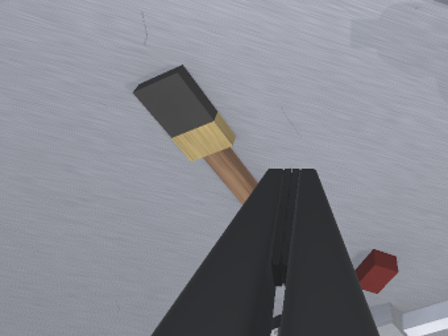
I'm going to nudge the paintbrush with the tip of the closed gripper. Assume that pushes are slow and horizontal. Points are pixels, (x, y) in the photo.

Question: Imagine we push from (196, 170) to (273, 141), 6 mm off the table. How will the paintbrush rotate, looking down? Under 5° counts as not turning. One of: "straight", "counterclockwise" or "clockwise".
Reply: counterclockwise
